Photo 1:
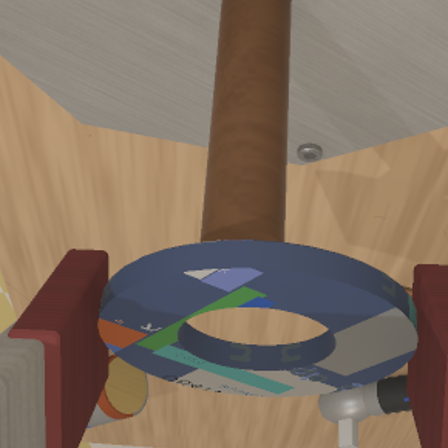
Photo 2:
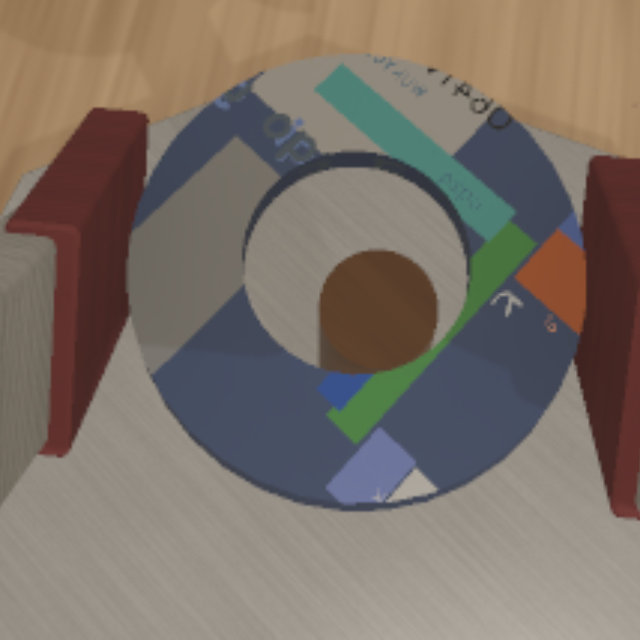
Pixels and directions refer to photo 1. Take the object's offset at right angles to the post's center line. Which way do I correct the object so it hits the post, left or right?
left
